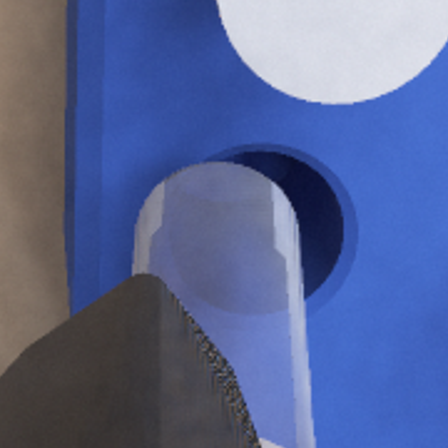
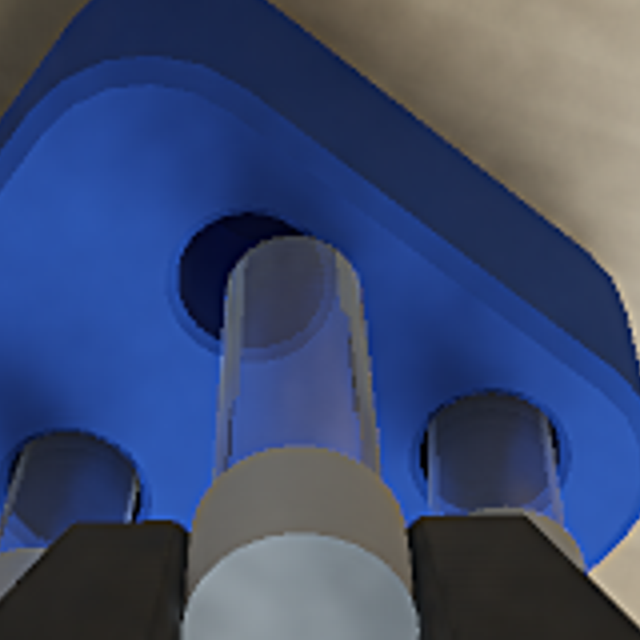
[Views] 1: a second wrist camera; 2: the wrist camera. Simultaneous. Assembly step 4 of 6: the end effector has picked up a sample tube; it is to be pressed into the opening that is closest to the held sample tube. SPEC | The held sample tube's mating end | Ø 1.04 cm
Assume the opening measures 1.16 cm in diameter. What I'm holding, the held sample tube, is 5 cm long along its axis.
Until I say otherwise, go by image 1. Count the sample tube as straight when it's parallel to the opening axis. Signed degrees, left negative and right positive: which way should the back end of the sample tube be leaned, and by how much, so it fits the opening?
+5°
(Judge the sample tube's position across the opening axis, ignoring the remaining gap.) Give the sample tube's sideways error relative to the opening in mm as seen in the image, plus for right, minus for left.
-2 mm
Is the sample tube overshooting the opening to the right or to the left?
left
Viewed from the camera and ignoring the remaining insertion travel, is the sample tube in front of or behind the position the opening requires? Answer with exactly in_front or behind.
in_front
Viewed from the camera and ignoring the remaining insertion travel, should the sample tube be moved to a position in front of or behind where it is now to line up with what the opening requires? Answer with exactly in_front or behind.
behind
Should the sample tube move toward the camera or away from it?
away
